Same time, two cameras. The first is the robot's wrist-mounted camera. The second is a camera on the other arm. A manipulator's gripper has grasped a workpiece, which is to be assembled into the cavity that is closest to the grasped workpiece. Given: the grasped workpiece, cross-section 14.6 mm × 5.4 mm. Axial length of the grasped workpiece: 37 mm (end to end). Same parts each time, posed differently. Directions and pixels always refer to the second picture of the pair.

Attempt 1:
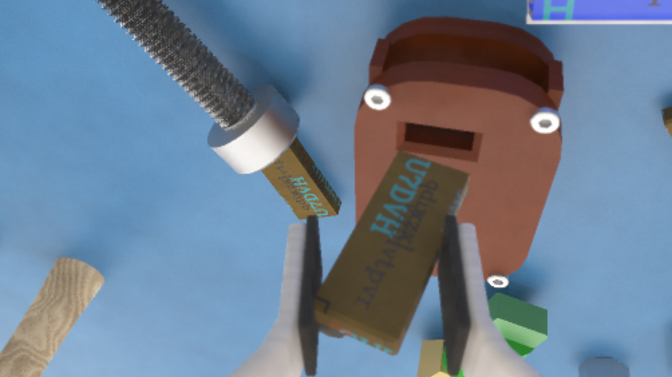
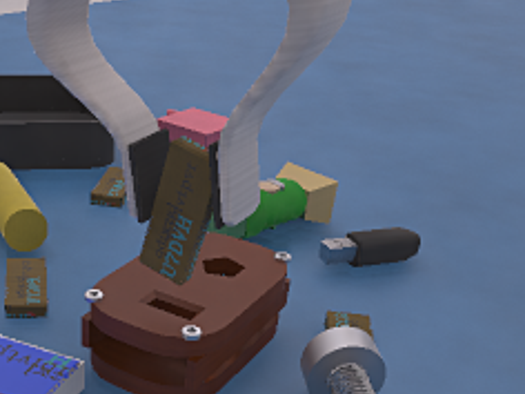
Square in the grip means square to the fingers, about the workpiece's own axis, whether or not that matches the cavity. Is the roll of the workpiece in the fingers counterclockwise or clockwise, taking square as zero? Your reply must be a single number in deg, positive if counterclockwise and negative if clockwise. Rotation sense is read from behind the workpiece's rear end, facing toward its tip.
0
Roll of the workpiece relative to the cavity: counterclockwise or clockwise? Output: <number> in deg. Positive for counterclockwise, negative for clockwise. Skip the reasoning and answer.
0
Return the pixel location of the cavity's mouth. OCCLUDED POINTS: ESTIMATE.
(171, 304)

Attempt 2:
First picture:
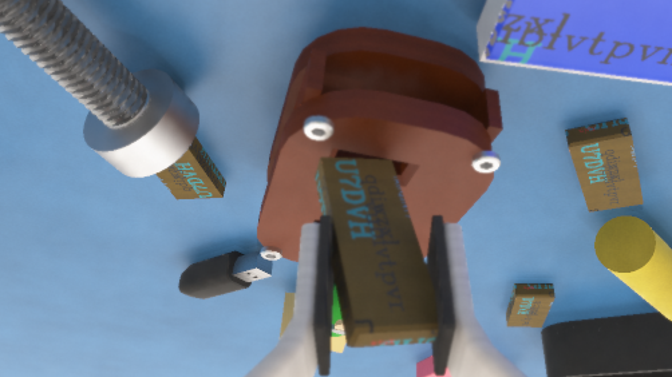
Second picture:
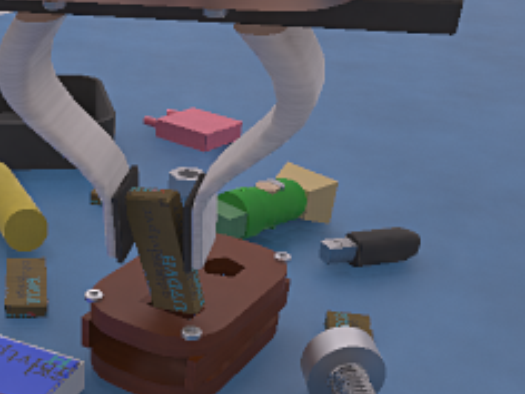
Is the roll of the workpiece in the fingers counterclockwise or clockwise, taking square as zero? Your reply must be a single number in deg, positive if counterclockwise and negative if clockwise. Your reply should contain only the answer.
-15
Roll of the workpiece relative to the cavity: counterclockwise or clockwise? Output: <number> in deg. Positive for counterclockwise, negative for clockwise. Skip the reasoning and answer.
0
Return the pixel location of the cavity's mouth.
(171, 304)

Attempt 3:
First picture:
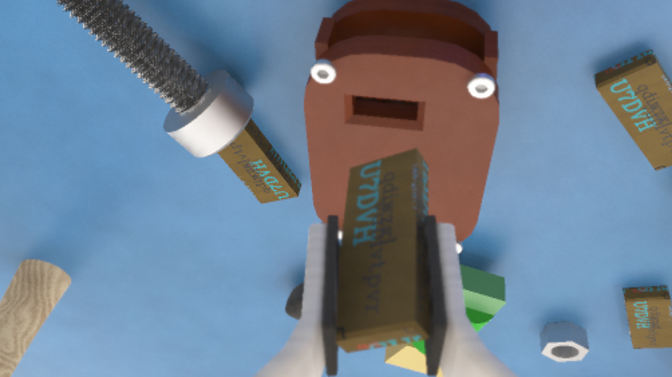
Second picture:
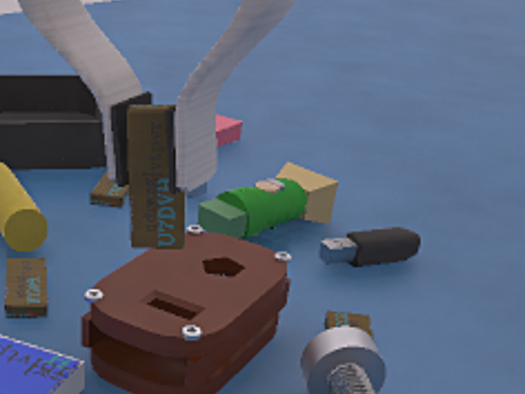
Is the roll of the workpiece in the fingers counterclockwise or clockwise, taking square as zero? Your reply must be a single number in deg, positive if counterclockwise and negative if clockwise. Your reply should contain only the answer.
28
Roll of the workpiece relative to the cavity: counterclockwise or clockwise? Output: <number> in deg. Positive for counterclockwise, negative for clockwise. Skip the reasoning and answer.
28
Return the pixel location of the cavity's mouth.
(171, 304)
